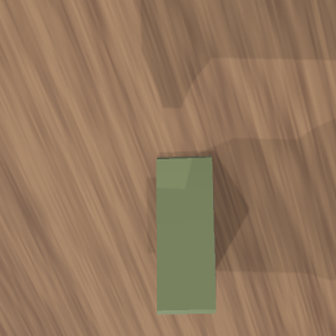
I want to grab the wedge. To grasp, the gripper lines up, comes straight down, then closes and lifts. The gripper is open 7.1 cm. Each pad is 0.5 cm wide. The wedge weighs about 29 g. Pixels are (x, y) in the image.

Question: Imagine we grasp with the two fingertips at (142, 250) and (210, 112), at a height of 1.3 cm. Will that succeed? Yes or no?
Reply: No
